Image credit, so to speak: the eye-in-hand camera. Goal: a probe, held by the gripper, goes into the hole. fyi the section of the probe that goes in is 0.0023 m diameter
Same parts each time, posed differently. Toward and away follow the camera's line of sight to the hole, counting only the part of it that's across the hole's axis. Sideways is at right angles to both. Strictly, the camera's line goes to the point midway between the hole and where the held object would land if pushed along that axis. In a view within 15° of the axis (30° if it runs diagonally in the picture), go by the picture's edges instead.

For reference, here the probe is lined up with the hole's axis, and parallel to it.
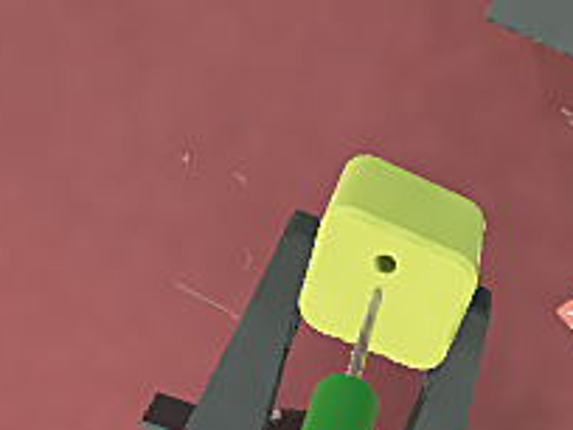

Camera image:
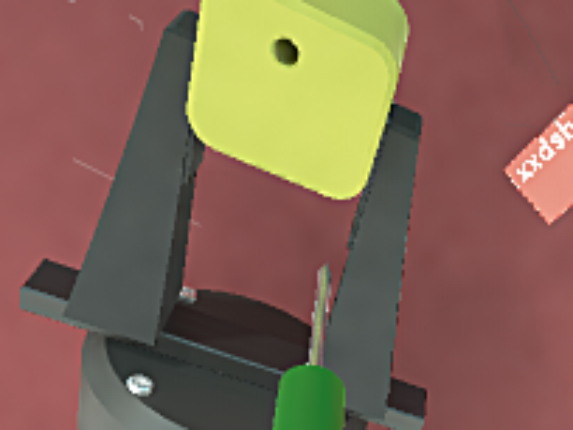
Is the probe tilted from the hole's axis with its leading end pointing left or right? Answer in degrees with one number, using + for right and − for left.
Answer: -5

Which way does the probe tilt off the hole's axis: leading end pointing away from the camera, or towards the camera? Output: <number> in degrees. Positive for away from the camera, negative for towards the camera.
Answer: 0

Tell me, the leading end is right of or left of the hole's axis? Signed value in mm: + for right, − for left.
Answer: 17.6
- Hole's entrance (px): [285, 52]
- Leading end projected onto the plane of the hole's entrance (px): [333, 238]

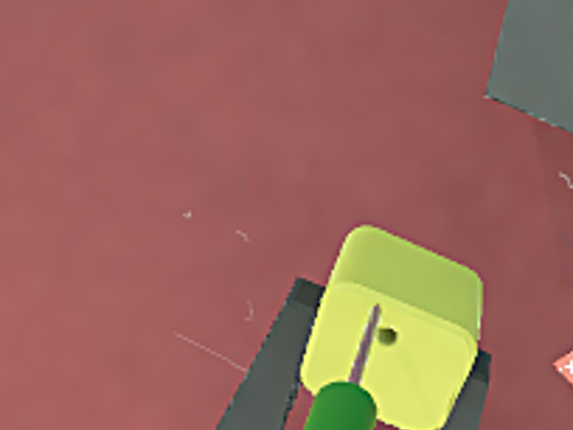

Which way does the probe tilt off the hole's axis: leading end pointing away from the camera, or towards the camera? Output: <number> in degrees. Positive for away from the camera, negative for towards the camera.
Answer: 2

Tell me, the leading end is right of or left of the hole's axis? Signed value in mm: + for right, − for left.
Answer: -3.1
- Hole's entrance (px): [386, 337]
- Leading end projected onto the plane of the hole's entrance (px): [378, 303]

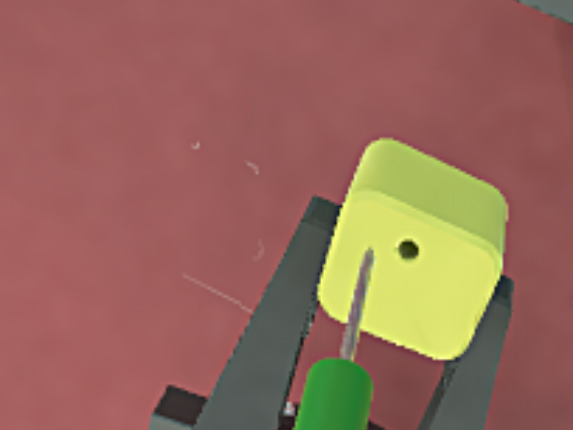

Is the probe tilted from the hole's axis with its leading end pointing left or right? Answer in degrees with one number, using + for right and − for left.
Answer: -3

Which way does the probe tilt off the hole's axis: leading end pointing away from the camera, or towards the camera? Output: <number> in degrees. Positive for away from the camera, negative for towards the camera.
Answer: -7

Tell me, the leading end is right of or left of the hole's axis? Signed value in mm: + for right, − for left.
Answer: -6.5
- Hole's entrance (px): [408, 251]
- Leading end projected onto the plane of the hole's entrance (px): [376, 230]

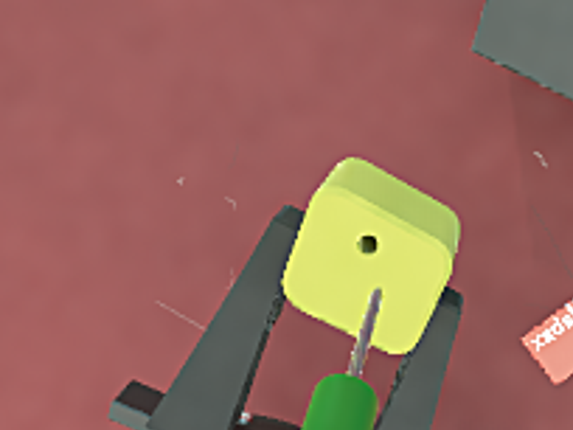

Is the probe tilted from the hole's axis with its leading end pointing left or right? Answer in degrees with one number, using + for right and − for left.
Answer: -3

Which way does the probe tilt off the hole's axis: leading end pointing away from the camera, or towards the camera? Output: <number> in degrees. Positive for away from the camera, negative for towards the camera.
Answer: -8

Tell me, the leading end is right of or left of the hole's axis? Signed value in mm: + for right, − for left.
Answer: 5.2
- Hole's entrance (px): [367, 245]
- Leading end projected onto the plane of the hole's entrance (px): [395, 247]

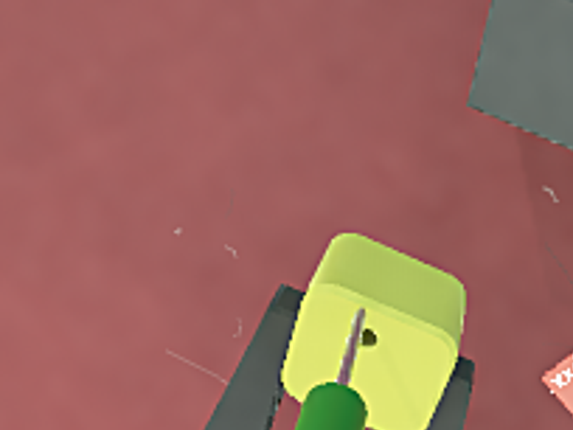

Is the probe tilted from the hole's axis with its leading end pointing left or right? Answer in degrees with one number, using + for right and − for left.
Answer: -2

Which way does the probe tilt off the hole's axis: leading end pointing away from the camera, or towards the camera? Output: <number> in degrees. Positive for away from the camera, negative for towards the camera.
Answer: 1

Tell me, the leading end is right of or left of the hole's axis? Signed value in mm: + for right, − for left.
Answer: -2.7
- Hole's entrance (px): [366, 339]
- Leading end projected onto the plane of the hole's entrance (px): [362, 306]
